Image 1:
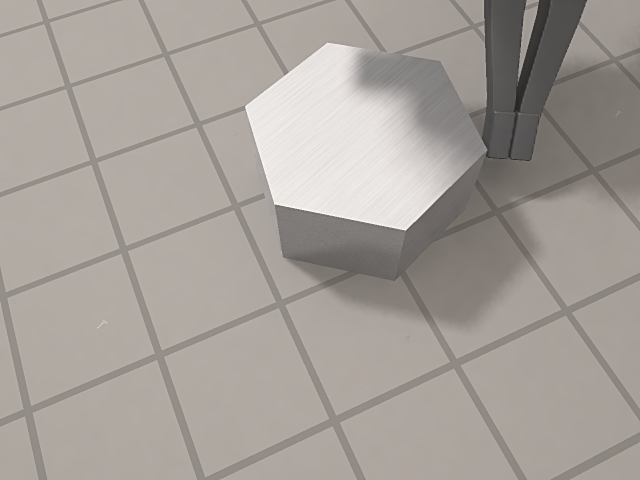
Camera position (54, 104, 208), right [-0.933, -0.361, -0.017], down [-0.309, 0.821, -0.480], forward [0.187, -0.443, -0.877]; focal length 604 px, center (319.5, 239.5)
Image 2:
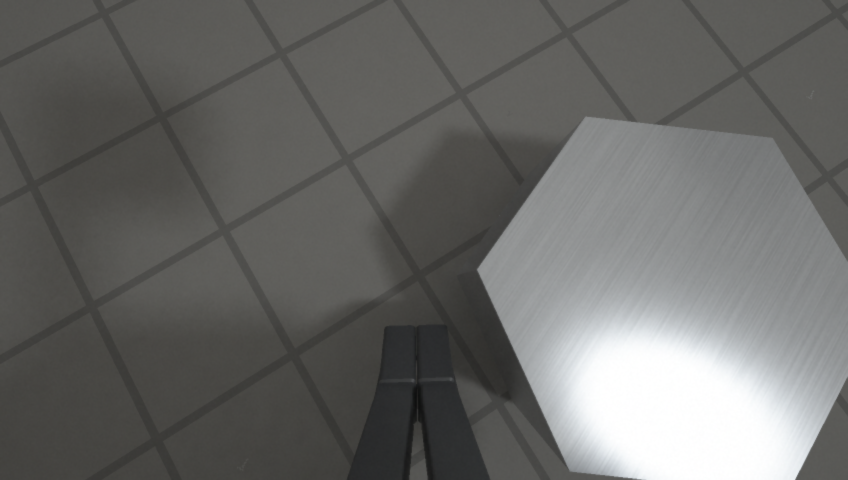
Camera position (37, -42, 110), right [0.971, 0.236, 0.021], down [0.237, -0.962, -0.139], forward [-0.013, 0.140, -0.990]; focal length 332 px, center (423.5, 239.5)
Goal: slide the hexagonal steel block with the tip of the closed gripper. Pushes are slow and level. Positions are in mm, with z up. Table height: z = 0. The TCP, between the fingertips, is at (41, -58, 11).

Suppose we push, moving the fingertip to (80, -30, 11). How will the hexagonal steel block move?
It slides, and turns clockwise by about 15° (seen from above).

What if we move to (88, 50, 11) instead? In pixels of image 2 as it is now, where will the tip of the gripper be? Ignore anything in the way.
(631, 52)

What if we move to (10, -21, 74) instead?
(241, 61)

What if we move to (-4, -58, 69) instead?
(45, 339)
